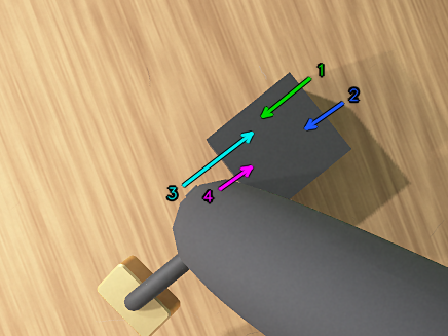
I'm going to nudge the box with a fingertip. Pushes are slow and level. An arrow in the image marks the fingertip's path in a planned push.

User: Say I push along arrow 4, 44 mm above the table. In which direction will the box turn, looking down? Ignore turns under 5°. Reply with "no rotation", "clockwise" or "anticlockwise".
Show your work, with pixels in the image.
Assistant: The push goes from (220, 188) to (250, 167).
In the image, it goes mostly right.
The center of mass is at (277, 147).
The push's line passes through the center of mass.
Pushing right, through the center of mass, slides it with almost no turn.
Answer: no rotation
